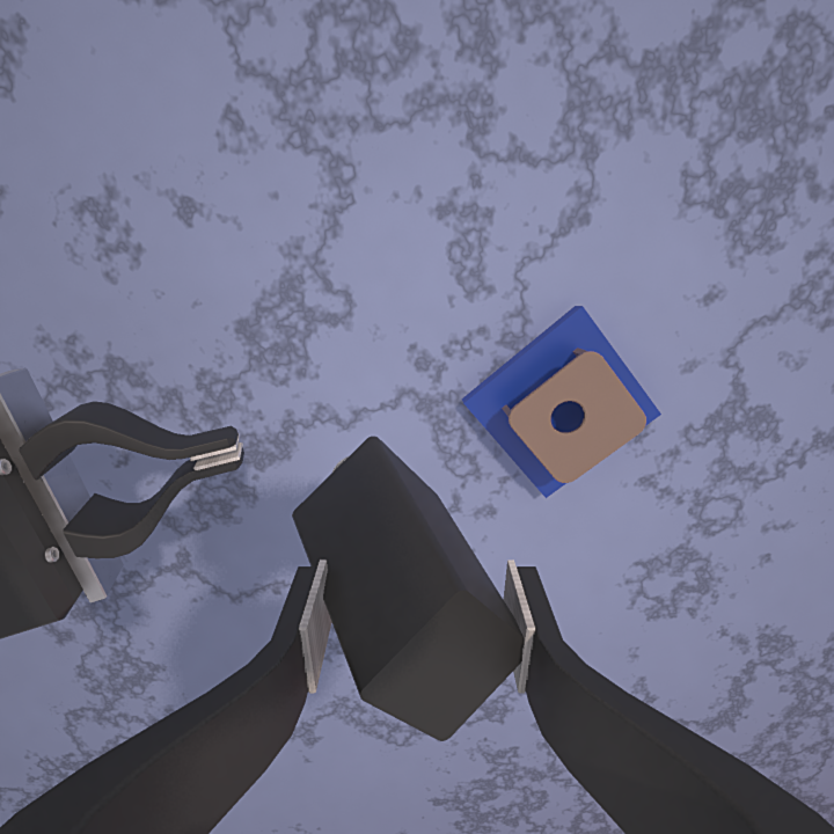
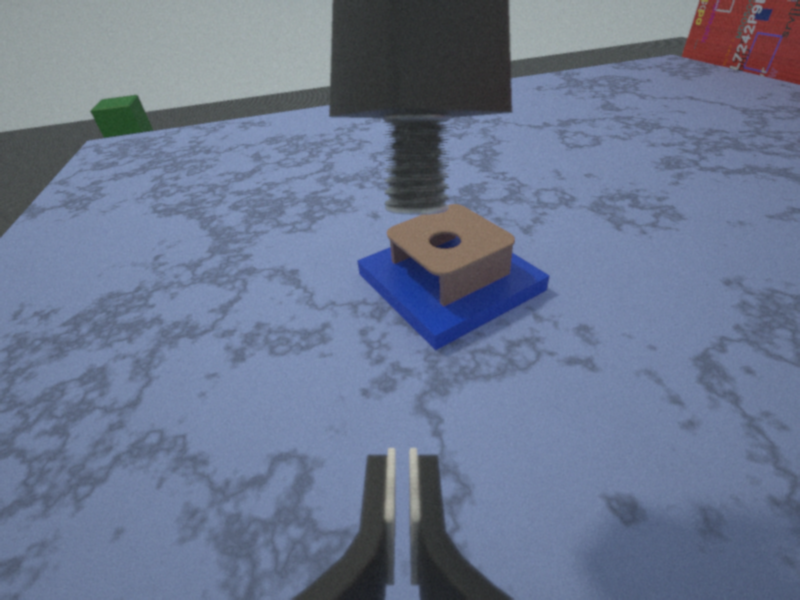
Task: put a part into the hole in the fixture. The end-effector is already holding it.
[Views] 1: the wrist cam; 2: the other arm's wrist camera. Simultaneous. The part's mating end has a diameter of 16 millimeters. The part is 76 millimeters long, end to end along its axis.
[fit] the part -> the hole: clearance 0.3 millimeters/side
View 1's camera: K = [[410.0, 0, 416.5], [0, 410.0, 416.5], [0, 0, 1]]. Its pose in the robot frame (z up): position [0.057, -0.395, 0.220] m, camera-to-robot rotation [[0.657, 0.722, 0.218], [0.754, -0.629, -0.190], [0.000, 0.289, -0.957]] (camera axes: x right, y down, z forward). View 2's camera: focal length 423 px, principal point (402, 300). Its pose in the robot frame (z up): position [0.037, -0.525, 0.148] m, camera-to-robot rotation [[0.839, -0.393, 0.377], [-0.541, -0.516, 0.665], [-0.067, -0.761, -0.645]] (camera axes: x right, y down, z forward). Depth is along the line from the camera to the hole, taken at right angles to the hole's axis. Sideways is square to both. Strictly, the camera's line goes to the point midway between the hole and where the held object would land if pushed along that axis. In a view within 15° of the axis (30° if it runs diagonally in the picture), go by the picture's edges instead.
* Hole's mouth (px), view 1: (568, 417)
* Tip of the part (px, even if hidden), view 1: (354, 476)
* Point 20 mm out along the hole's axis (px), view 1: (584, 431)
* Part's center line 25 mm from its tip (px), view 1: (373, 513)
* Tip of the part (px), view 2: (416, 210)
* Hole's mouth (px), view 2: (445, 239)
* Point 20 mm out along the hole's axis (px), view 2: (445, 203)
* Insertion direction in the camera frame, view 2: [0.07, 0.76, 0.64]
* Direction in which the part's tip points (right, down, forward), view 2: [0.01, 0.94, 0.35]
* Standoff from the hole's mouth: 67.0 mm
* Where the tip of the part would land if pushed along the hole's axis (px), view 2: (425, 385)
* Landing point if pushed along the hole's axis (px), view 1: (374, 416)
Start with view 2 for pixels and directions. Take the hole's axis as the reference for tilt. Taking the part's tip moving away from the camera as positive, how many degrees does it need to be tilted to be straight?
20°
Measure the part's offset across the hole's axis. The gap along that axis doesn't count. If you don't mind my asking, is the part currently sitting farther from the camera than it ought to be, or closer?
closer
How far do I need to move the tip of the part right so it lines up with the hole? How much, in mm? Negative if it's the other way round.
9.2
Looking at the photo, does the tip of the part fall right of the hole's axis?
No
